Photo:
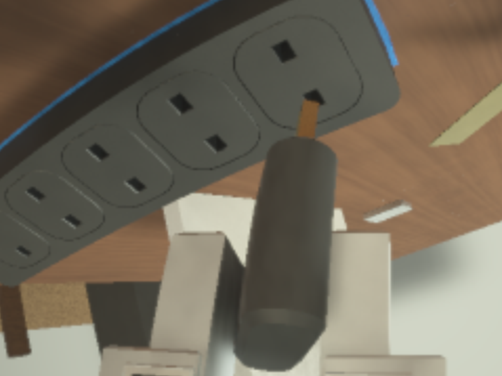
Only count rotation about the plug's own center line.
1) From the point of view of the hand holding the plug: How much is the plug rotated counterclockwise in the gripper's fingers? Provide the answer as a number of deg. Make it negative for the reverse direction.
-21
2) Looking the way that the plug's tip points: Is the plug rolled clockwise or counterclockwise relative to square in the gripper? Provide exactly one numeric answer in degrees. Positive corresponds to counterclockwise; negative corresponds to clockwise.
-21
